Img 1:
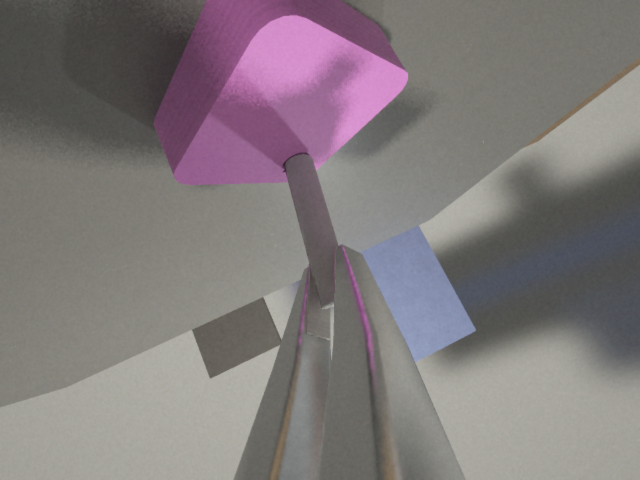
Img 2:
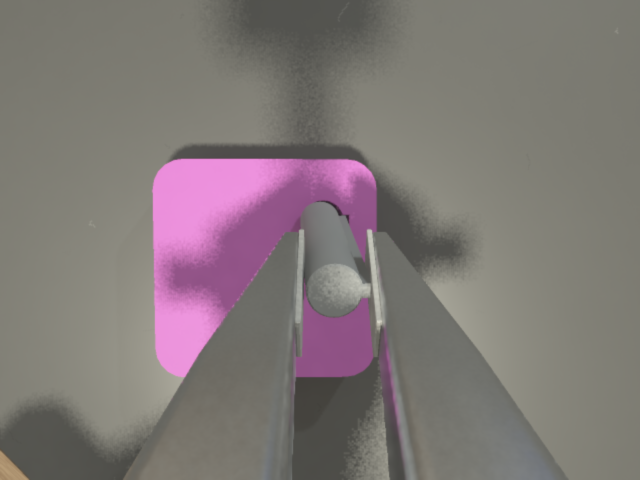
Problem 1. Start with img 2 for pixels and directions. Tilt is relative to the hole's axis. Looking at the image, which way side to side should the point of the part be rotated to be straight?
Right
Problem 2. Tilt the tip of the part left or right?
Right
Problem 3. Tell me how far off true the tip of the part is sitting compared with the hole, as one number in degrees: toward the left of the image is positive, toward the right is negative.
2°
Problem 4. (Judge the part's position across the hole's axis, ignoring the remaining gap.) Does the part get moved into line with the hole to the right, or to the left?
right
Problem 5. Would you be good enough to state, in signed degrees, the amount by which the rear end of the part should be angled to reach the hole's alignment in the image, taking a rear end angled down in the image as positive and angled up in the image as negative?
-12°
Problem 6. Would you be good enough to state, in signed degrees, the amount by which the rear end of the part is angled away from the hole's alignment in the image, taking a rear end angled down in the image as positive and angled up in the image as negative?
+12°
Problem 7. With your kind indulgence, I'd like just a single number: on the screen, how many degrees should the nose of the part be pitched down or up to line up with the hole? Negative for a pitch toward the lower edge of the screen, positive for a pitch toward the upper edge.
-12°
